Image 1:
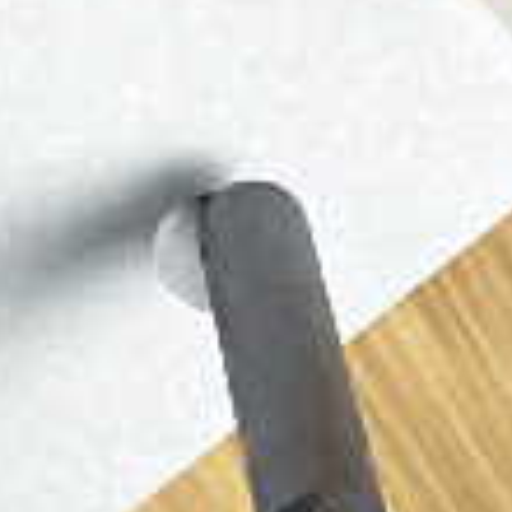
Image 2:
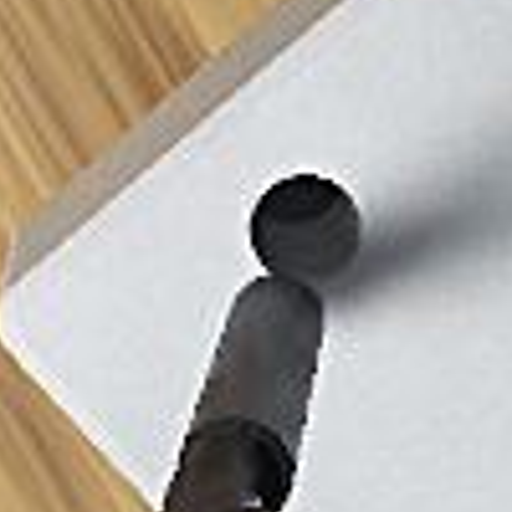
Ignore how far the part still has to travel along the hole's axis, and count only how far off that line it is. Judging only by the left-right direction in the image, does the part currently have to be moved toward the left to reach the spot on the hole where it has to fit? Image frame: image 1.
Yes
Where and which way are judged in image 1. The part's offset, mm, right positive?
2.4 mm
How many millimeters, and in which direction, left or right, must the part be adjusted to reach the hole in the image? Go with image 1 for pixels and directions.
2.4 mm, left
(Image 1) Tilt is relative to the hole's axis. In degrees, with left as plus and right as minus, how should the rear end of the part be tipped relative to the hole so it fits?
+6°
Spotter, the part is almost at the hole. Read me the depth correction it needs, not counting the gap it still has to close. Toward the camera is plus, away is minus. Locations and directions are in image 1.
-5.5 mm
